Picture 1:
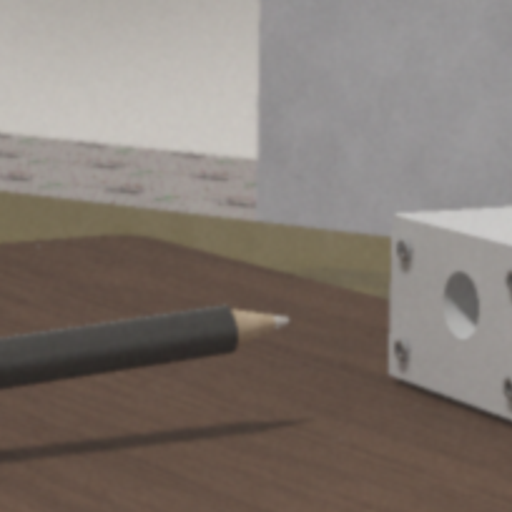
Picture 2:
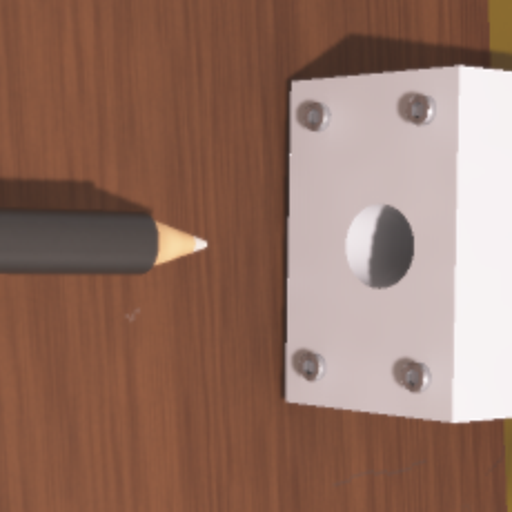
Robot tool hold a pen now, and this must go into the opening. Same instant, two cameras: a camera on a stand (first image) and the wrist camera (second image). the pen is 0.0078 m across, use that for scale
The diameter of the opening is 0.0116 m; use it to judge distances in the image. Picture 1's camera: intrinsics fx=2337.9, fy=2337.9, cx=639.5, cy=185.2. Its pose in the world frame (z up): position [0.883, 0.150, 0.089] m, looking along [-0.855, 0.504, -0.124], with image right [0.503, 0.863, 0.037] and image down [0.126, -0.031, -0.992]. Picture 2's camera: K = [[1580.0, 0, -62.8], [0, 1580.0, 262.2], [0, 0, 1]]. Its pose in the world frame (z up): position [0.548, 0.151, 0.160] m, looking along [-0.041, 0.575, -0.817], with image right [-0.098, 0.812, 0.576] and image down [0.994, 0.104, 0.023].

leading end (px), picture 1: (287, 320)
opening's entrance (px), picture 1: (461, 304)
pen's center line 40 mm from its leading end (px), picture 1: (50, 356)
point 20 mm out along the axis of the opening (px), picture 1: (357, 313)
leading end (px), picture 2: (205, 244)
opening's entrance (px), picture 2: (379, 246)
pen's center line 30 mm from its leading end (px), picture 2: (6, 240)
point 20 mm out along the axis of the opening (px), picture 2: (278, 245)
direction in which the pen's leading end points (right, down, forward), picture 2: [0.85, 0.01, 0.53]
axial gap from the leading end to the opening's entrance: 33.0 mm
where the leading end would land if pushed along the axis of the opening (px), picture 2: (378, 246)
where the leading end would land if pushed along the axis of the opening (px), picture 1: (461, 305)
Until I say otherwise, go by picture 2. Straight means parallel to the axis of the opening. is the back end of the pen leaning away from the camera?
yes
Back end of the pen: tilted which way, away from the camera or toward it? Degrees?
Away from the camera, 3°
